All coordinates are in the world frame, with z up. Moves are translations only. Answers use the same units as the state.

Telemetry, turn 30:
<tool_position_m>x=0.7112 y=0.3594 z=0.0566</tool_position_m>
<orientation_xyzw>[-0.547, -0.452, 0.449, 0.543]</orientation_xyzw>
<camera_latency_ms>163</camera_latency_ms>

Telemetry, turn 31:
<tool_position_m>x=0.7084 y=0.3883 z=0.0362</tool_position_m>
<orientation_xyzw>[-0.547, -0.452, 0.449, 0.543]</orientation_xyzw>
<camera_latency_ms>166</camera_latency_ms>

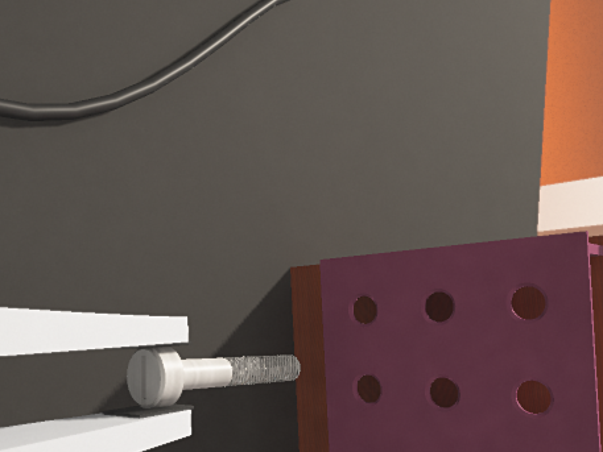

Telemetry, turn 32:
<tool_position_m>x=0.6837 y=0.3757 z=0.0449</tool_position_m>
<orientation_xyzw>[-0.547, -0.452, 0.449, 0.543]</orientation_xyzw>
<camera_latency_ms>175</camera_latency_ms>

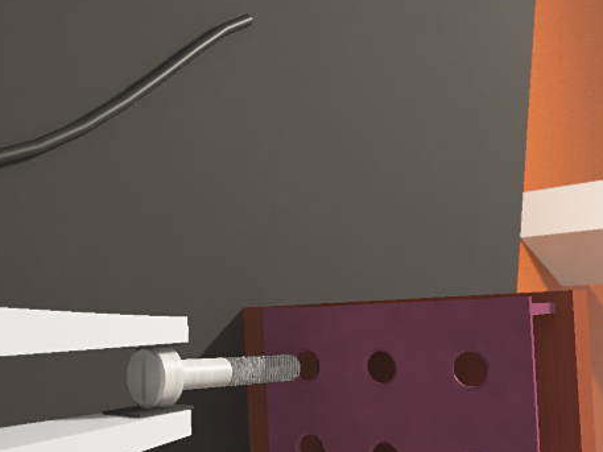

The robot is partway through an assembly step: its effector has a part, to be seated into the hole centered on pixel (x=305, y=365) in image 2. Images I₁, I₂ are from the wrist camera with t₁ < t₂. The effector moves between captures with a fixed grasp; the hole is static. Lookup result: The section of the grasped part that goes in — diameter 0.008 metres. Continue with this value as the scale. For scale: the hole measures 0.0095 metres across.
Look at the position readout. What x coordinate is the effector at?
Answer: 0.6837
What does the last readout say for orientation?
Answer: [-0.547, -0.452, 0.449, 0.543]
